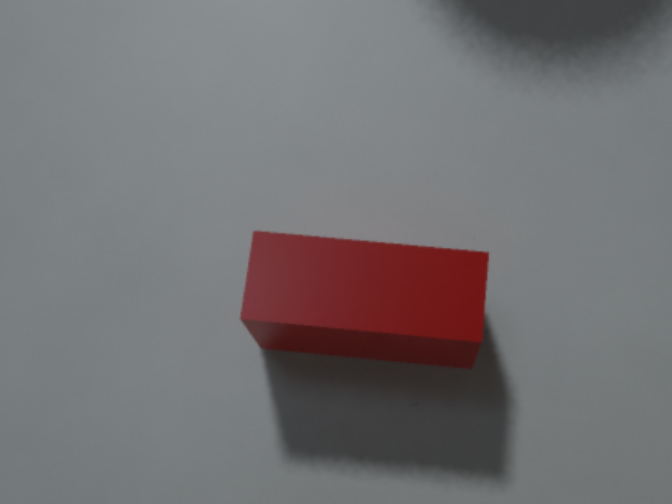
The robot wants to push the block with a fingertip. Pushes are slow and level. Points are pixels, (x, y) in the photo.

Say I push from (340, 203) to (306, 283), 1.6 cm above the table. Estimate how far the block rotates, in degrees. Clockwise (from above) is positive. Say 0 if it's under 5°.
-33
